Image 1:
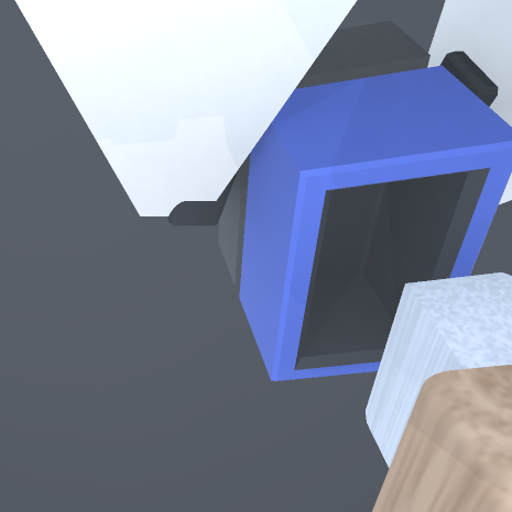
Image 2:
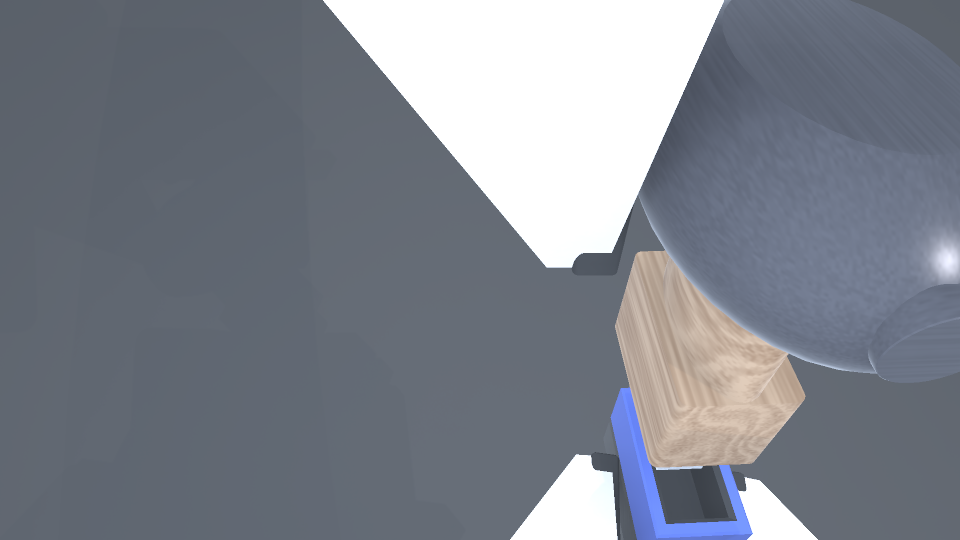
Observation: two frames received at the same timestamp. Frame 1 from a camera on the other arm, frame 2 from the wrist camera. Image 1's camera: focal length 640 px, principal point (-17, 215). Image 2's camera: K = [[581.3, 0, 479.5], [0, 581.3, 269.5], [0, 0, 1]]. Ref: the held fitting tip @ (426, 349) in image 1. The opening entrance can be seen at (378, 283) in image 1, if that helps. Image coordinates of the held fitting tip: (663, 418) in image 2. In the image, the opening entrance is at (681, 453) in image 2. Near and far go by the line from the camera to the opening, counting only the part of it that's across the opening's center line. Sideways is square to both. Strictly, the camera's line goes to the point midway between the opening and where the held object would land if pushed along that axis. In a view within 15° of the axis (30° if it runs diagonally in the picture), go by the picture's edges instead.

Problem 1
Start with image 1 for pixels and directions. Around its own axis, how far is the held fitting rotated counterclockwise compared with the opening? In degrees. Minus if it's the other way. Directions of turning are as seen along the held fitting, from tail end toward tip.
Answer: 0
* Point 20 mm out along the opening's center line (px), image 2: (715, 396)
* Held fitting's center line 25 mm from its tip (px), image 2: (702, 337)
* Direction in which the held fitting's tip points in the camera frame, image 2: [0.00, 0.67, 0.74]
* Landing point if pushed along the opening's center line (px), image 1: (403, 314)
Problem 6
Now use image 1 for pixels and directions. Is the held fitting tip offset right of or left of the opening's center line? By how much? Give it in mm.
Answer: 0.5 mm right
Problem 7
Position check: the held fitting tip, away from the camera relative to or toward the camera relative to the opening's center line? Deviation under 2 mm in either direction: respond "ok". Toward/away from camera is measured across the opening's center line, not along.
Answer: Away
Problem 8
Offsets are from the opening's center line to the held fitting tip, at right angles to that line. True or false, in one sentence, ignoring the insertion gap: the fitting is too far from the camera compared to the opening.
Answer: True, it is too far from the camera.
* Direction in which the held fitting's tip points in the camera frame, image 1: [0.02, -0.65, 0.76]
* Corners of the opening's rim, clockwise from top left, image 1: (336, 197), (475, 178), (412, 353), (304, 364)
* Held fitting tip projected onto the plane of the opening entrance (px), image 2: (657, 429)
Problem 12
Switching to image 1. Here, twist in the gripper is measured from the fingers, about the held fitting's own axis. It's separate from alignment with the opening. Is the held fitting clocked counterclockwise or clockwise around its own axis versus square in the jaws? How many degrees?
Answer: 2 deg counterclockwise
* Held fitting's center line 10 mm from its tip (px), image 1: (491, 453)
